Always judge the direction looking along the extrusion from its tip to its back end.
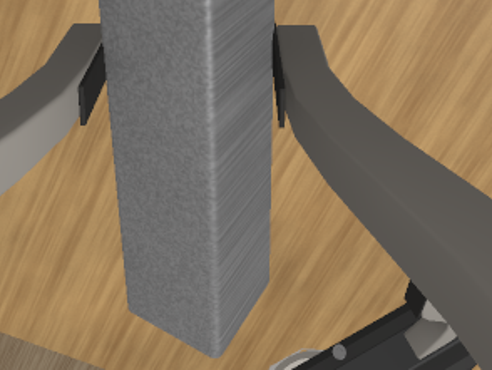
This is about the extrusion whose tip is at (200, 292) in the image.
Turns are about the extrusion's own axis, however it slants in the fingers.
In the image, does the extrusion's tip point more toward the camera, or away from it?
away
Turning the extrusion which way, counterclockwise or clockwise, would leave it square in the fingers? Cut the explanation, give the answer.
clockwise
